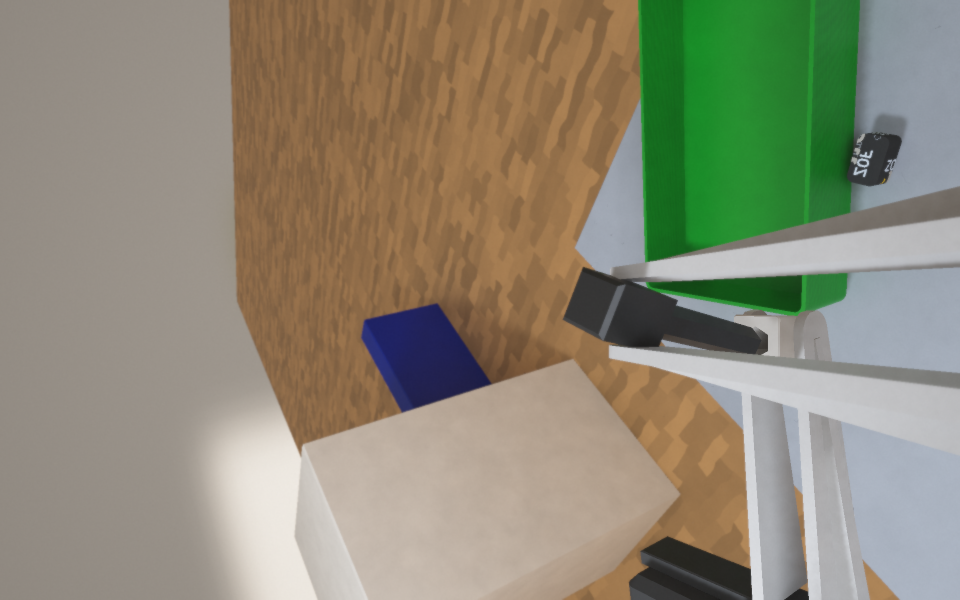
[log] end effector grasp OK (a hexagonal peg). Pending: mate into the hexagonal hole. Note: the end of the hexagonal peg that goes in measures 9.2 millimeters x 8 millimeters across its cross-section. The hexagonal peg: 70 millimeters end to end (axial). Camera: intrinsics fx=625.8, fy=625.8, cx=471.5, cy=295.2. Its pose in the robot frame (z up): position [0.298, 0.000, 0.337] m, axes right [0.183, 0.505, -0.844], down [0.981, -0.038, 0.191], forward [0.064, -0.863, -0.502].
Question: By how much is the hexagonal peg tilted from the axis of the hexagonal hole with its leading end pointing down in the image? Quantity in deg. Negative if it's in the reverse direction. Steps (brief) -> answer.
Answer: Leading end at [746, 342]
50 mm back along its center line: [644, 316]
If it were straight, that would be at [622, 344]
The difference has a component of 27.9 px up in the image
At about 4.17 px/mm, that's 27.9 / 4.17 = 6.7 mm
Its back end leans asin(6.7 / 50) = 8° that way, so its leading end points down in the image
Answer: 8

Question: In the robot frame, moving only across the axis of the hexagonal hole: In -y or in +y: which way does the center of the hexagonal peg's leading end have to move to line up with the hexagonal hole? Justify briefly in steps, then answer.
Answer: Move down in the image ≈ -0.1 mm, along [0.98, 0.04, 0.22]
Move away from the camera ≈ 2.5 mm, along [0.03, -1.00, 0.05]
y: -0.1 × 0.04 + 2.5 × -1.0 = -2.5 mm
Answer: -y

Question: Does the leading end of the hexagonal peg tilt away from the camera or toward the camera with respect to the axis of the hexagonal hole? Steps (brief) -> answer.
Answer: Leading end at [746, 342]
50 mm back along its center line: [644, 316]
If it were straight, that would be at [622, 344]
The difference has a component of 20.4 px toward the camera
At about 3.15 px/mm, that's 20.4 / 3.15 = 6.5 mm
Its back end leans asin(6.5 / 50) = 7° that way, so its leading end points away from the camera
Answer: Away

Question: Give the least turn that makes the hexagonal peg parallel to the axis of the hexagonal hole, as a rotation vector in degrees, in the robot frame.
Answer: [7, 8, 1]

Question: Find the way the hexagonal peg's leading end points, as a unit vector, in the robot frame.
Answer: [0.35, -0.16, -0.92]

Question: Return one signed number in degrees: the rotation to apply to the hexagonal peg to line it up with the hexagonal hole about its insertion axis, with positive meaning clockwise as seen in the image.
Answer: -19

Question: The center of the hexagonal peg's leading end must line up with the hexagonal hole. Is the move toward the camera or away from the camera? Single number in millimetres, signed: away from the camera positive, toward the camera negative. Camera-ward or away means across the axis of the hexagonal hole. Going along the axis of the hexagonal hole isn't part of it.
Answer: 2.5

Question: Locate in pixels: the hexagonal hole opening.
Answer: [755, 342]

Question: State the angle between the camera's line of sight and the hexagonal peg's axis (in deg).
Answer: 27°

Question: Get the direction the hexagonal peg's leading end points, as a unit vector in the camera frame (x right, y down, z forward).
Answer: [0.76, 0.17, 0.63]

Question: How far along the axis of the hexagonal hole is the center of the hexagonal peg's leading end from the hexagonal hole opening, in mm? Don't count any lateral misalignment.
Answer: 8.0 mm

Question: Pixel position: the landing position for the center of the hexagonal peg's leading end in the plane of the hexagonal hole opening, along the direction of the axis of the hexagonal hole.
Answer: [763, 342]

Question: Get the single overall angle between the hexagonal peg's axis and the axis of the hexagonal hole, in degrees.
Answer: 11°
